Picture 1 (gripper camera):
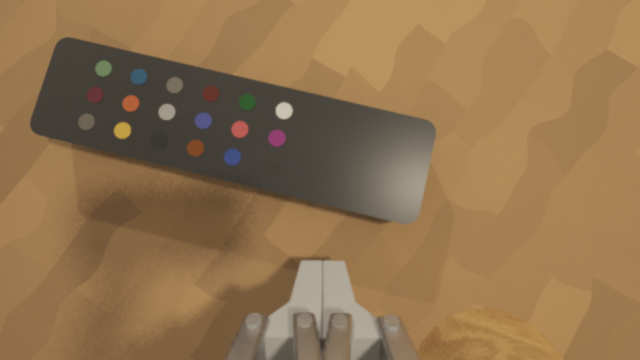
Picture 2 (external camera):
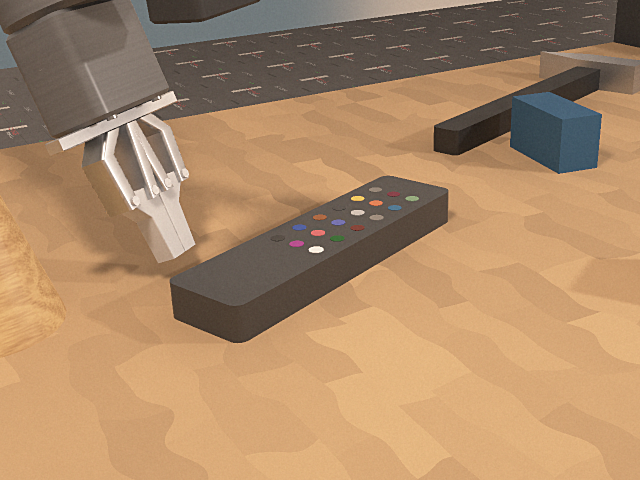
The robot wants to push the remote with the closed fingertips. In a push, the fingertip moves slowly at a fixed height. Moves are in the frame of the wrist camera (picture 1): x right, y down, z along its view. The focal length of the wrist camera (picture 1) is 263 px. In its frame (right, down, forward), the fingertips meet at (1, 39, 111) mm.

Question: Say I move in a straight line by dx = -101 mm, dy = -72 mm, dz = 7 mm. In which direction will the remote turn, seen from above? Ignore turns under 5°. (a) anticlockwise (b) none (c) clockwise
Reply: c
